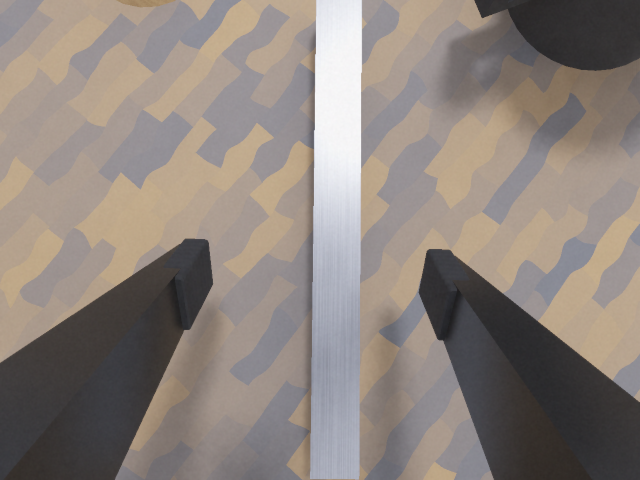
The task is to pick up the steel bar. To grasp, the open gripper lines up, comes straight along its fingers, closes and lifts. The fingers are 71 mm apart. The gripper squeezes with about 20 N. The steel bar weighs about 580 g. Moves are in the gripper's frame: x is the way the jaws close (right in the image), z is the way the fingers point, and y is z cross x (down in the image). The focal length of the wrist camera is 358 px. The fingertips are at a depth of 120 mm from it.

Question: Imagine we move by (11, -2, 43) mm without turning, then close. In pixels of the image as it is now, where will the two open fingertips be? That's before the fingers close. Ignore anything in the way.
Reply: (263, 210) and (424, 217)

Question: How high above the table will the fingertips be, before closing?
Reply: 10 mm

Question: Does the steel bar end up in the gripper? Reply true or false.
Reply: true

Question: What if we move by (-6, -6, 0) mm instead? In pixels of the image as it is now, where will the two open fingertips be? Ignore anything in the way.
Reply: (190, 245) and (406, 254)

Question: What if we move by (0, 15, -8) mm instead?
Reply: (208, 312) and (420, 321)

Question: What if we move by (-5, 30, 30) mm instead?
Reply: (226, 287) and (384, 293)

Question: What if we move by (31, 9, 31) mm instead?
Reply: (307, 246) and (473, 253)

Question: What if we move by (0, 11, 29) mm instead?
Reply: (234, 251) and (401, 258)

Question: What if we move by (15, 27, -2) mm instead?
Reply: (257, 331) and (450, 339)

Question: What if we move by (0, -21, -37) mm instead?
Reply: (153, 266) and (478, 279)
